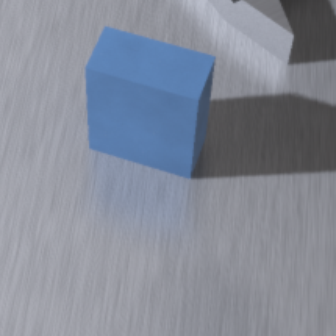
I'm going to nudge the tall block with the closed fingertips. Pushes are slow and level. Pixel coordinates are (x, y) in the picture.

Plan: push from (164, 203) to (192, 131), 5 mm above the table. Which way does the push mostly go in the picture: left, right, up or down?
up

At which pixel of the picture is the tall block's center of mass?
(148, 105)

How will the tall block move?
It slides, and turns counterclockwise by about 45° (seen from above).
